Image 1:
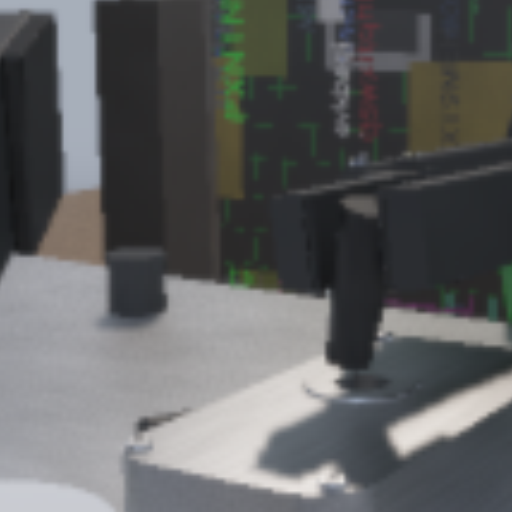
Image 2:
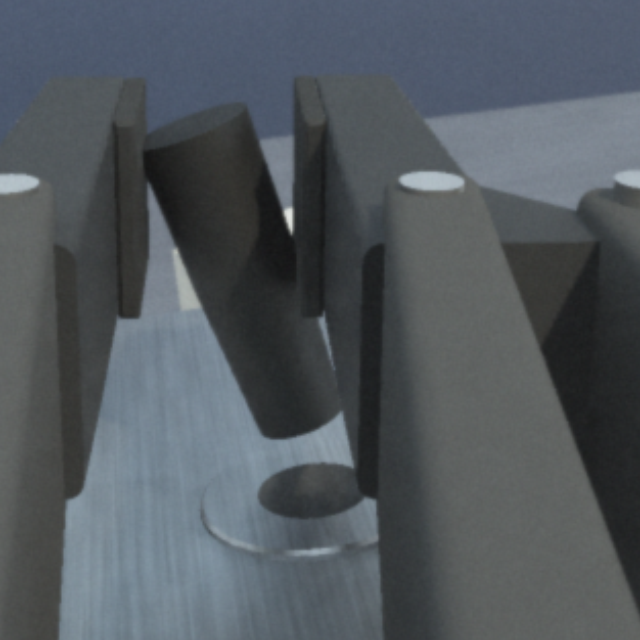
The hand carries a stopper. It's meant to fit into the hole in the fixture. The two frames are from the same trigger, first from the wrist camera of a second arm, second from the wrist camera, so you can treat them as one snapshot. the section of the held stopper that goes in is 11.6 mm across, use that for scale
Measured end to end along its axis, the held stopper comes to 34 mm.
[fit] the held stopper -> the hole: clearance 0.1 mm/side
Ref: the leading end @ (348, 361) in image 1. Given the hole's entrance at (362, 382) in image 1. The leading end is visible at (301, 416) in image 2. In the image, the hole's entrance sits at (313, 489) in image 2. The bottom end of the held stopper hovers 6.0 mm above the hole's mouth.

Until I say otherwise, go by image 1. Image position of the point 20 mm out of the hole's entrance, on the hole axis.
(360, 290)
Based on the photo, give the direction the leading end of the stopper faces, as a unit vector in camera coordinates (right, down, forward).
[-0.13, 0.96, 0.26]
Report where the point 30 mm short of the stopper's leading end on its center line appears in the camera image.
(370, 224)
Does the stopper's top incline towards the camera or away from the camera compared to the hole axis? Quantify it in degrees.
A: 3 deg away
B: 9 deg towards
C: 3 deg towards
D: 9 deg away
B
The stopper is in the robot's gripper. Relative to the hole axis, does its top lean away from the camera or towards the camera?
Towards
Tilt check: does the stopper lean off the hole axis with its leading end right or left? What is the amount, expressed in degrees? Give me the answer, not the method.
Left, 9 deg
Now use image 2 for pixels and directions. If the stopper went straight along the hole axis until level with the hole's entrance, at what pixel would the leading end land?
(307, 466)
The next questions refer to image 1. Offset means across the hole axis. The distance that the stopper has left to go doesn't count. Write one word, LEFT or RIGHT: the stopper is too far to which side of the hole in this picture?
LEFT
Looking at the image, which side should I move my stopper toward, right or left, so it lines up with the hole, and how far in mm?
Right, 2.8 mm
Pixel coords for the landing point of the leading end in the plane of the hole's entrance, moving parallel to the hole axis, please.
(348, 388)
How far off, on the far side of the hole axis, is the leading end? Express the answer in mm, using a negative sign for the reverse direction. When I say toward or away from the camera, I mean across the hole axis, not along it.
-4.4
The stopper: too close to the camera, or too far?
Too close
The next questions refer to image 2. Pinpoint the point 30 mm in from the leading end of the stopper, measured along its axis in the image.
(203, 161)
